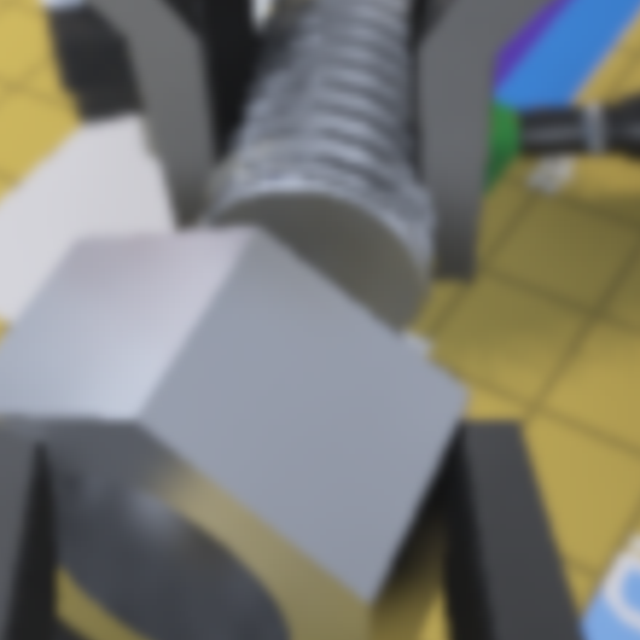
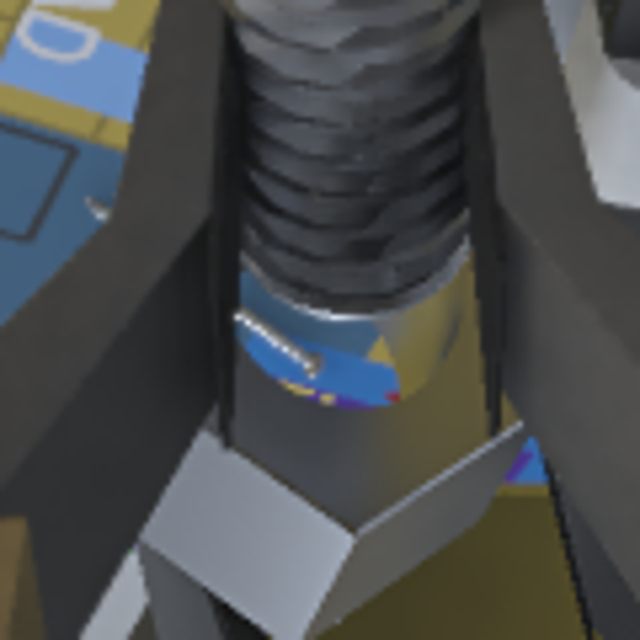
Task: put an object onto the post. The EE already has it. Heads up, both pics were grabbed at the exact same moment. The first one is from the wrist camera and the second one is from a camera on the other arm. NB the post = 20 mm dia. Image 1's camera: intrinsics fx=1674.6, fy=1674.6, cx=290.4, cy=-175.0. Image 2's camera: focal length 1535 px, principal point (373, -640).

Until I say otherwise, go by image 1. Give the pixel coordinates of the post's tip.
(307, 276)

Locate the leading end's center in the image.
(271, 384)

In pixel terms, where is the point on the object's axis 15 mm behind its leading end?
(173, 553)

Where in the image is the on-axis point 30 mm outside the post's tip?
(231, 605)

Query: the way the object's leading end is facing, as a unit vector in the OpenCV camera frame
[0.45, -0.54, 0.71]

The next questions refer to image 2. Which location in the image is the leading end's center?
(340, 270)

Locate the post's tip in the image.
(355, 207)

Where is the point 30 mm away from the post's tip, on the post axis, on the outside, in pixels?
(362, 469)

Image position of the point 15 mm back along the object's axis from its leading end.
(291, 374)

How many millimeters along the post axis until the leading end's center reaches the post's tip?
9.5 mm

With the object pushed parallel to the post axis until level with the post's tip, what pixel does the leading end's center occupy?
(337, 183)

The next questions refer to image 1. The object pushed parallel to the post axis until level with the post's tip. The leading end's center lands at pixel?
(292, 295)

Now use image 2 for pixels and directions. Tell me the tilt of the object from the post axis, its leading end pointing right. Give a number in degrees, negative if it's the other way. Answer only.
17

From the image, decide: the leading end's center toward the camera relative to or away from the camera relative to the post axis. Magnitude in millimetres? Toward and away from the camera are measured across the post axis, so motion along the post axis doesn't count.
away, 2.2 mm

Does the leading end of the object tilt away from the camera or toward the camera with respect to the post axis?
toward

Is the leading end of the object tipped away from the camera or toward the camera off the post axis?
toward

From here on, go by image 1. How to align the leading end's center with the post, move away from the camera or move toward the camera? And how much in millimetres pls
toward, 2.5 mm

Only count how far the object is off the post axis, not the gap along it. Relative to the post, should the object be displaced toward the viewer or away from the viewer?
Toward the viewer
